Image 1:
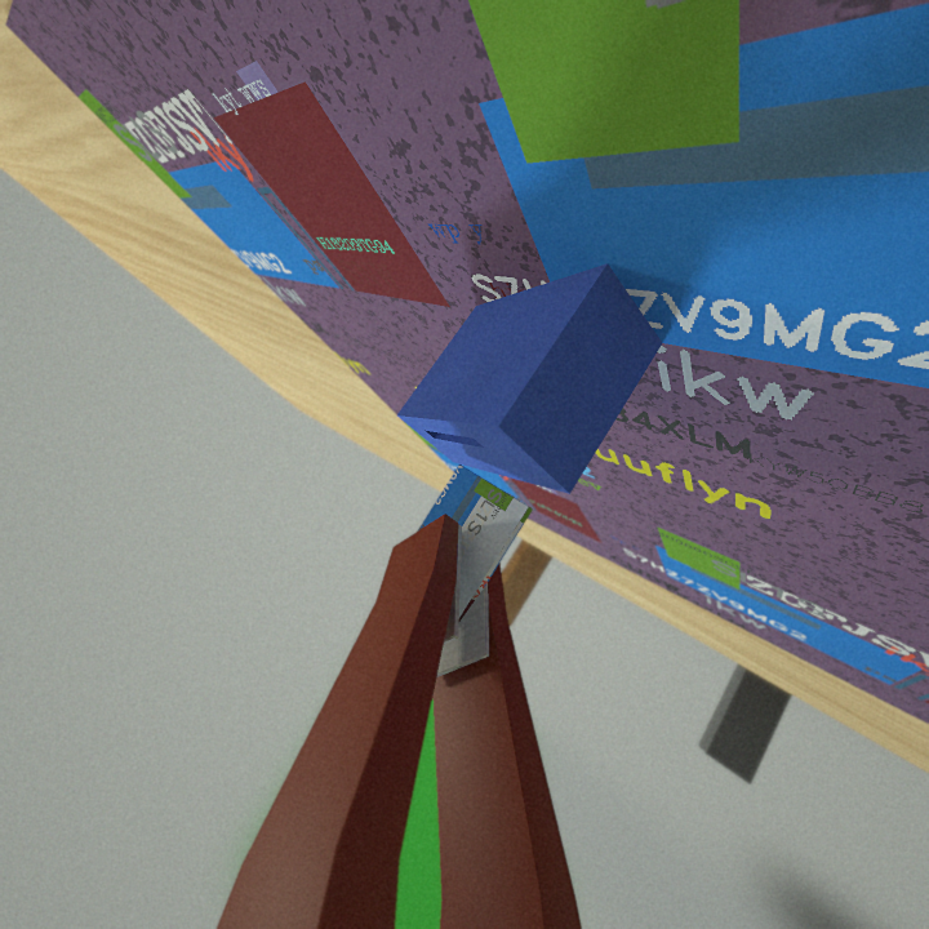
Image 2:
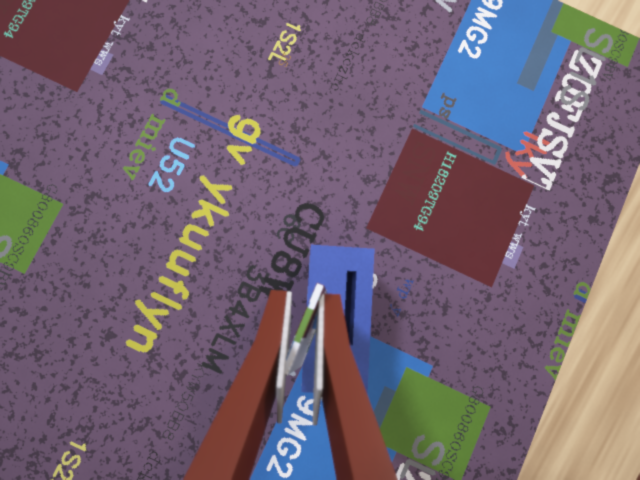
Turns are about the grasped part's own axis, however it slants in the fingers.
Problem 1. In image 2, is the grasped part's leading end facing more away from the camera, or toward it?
Away
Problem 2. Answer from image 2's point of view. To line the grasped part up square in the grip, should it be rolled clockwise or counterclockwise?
Counterclockwise
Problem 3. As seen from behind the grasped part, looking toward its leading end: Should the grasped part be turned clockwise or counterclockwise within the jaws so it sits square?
Counterclockwise
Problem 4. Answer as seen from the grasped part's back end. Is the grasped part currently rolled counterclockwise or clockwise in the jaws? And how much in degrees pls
Clockwise, 19°
